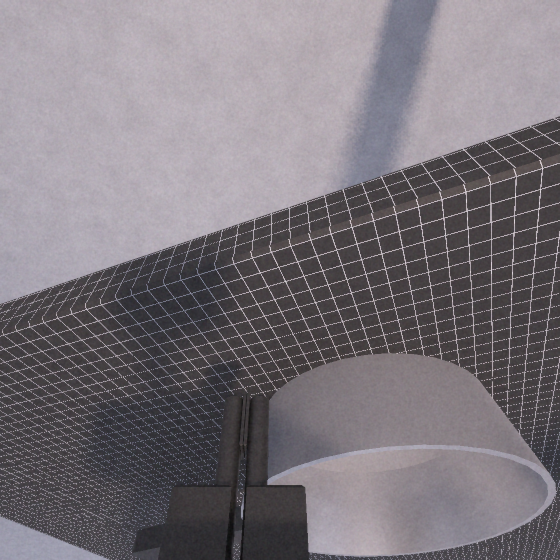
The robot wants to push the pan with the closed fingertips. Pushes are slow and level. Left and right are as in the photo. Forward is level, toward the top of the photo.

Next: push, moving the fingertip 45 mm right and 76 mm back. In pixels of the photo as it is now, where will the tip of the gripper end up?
[345, 483]

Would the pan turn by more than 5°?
No.

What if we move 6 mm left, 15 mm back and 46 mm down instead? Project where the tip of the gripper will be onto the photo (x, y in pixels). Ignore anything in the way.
[242, 331]

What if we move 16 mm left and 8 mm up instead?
[200, 419]

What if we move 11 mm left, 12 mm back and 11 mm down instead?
[223, 391]
